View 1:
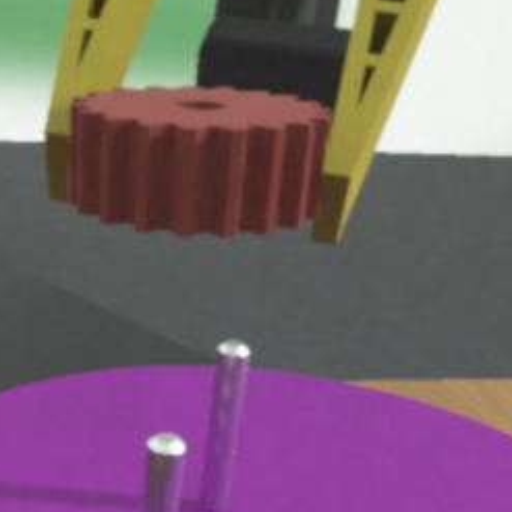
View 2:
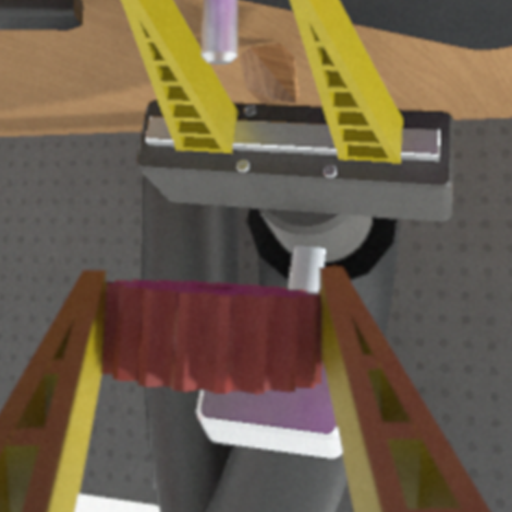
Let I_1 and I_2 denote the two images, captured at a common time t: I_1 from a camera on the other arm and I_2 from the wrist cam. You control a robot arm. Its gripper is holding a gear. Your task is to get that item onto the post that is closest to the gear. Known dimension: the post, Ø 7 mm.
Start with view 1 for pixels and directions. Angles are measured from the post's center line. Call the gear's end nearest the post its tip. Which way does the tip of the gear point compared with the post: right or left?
Right
